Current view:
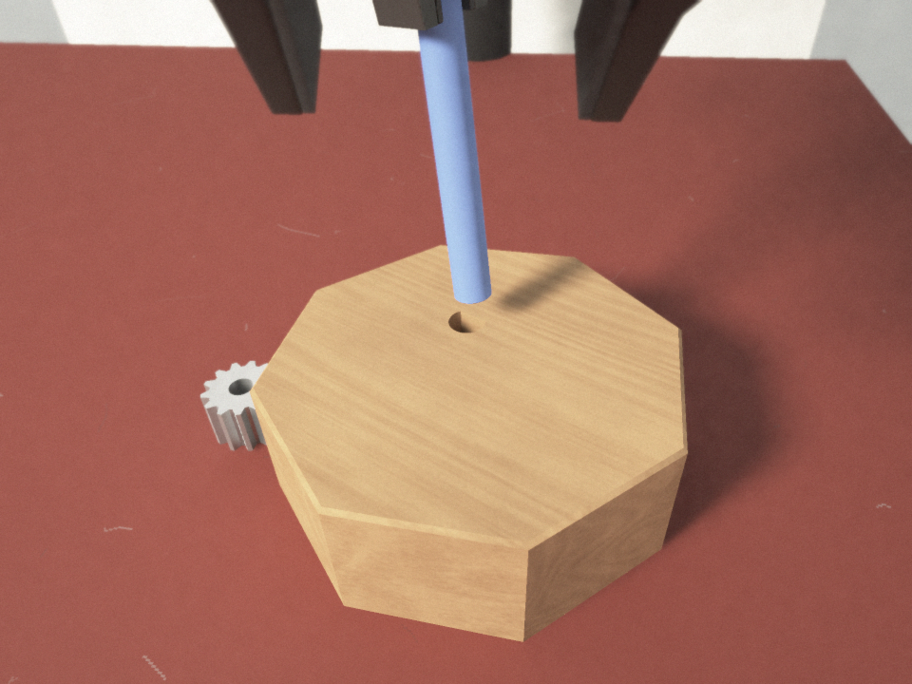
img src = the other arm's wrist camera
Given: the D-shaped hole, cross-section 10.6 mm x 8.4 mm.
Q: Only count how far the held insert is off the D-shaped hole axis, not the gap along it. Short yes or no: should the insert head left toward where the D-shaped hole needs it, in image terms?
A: Yes
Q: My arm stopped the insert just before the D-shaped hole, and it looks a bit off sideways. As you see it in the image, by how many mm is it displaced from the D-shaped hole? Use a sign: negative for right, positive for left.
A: -2.0 mm
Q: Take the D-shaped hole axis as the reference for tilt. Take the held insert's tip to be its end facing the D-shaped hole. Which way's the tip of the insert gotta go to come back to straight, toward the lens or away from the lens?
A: Away
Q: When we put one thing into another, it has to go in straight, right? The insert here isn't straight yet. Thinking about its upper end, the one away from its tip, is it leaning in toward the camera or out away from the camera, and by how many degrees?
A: Out away from the camera, 6.5 degrees.
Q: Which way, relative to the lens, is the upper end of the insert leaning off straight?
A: Away from the lens
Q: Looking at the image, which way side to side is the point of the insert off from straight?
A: Right
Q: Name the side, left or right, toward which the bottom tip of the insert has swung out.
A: right
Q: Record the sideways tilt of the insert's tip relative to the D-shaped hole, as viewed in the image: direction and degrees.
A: Right, 4.7°
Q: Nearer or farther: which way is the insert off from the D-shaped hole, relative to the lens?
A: Nearer
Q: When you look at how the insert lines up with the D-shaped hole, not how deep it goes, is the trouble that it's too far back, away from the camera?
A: No
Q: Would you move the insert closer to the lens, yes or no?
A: No
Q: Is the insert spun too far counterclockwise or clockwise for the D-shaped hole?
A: Clockwise
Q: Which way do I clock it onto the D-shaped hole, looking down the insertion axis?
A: Counterclockwise
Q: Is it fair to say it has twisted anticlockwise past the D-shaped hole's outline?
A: No
